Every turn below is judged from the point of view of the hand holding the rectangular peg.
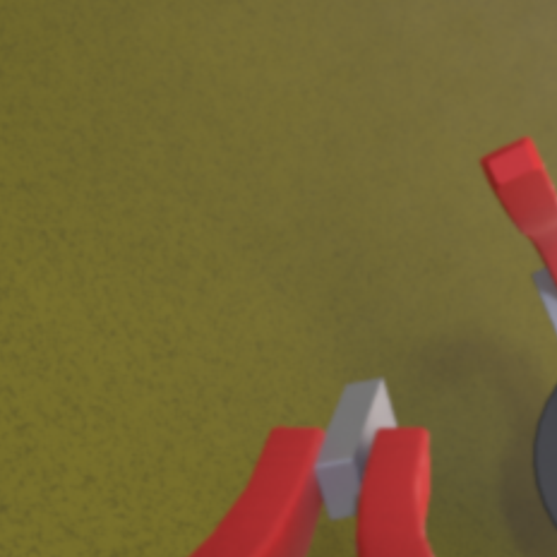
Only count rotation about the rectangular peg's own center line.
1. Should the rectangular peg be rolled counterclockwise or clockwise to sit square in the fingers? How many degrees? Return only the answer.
13° clockwise

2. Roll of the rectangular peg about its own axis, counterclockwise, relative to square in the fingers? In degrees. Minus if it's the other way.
13
